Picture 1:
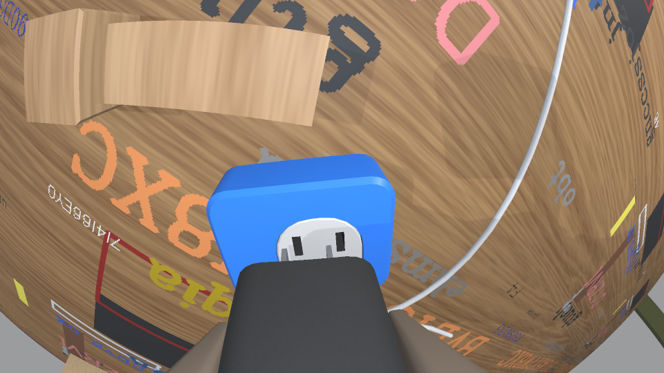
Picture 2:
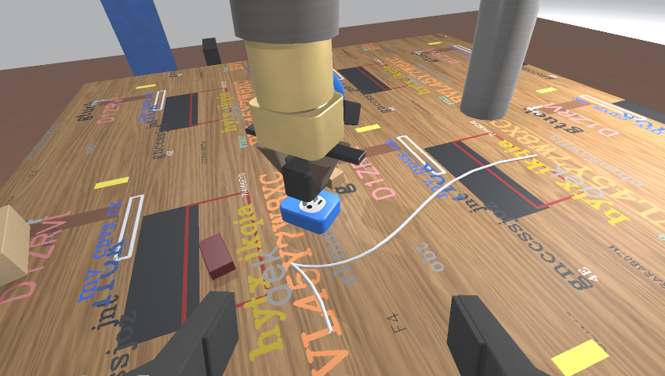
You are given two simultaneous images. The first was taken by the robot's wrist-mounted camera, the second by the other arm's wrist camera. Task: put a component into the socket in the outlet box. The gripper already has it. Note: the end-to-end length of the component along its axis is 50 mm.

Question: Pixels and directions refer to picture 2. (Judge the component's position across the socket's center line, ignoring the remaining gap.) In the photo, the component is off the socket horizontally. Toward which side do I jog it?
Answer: The right side
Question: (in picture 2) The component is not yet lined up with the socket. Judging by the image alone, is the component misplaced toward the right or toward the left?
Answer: Toward the left
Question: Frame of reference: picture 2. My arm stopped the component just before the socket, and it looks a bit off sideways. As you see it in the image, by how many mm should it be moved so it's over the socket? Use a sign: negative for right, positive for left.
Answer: -4.2 mm
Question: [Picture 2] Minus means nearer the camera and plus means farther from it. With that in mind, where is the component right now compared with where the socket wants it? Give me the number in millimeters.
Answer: +0.9 mm
